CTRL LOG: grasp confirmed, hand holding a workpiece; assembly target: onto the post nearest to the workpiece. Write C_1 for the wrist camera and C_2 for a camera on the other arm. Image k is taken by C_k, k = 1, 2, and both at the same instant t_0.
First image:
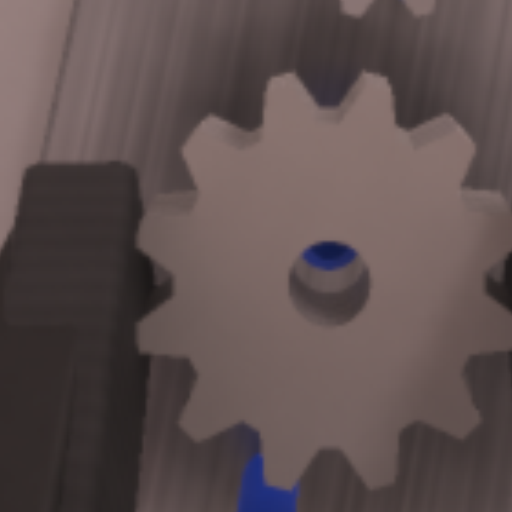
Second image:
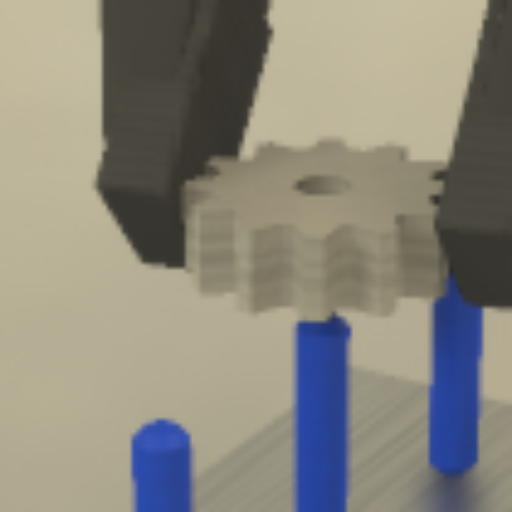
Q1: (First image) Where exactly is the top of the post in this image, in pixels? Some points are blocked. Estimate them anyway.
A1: (328, 237)
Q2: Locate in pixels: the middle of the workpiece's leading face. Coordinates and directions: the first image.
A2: (328, 253)
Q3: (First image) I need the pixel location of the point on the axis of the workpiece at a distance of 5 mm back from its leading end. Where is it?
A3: (329, 268)
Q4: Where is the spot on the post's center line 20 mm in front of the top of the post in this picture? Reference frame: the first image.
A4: (329, 298)
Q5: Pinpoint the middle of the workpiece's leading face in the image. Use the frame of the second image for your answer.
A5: (323, 267)
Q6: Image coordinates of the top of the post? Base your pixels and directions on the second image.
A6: (322, 316)
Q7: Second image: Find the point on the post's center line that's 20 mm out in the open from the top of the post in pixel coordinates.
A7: (324, 150)
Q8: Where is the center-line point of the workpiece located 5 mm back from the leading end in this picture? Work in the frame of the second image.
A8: (323, 225)
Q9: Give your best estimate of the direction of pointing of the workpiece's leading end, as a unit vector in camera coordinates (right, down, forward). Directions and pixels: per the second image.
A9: [0.04, 0.89, 0.46]
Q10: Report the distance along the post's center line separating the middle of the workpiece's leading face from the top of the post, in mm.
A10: 6 mm
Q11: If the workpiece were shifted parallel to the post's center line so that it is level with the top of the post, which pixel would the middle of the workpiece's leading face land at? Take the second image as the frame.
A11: (322, 316)
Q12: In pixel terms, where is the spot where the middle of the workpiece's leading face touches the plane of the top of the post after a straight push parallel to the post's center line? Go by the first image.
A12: (328, 237)
